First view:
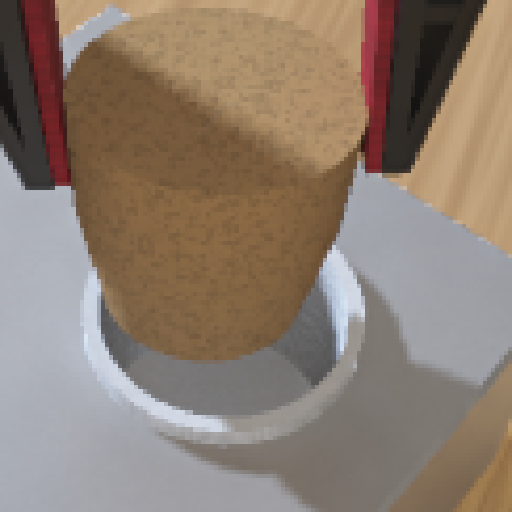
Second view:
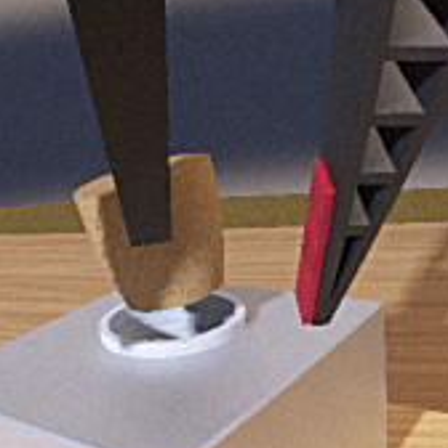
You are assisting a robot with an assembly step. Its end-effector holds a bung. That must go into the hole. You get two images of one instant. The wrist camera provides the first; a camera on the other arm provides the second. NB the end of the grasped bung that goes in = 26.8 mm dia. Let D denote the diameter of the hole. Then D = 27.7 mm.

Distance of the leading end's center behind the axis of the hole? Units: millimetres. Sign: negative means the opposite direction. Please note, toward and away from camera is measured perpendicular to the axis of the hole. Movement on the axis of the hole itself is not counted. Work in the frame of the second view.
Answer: -3
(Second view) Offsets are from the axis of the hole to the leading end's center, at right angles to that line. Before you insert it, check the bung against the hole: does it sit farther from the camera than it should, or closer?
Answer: Closer
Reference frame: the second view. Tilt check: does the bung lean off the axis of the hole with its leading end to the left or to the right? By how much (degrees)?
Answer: 8 degrees right
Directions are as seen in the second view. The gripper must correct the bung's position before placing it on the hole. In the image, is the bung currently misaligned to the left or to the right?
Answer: To the right
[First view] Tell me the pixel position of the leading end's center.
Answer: [202, 286]
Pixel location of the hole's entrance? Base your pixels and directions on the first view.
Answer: [224, 308]
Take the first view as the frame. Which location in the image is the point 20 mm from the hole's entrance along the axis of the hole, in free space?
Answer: [233, 191]
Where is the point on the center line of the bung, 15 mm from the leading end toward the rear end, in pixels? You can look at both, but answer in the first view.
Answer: [210, 178]
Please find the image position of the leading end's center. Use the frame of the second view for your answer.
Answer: [175, 291]
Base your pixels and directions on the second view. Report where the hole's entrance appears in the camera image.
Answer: [171, 315]
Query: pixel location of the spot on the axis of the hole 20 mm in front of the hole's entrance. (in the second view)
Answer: [159, 225]
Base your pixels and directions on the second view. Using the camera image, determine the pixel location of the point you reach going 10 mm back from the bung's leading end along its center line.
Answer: [162, 246]
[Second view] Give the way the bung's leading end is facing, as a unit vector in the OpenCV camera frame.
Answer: [0.27, 0.94, 0.21]
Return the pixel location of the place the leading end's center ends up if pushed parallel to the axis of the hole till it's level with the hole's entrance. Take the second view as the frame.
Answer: [179, 318]
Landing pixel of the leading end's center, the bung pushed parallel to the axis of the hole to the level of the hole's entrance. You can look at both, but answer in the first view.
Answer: [201, 319]
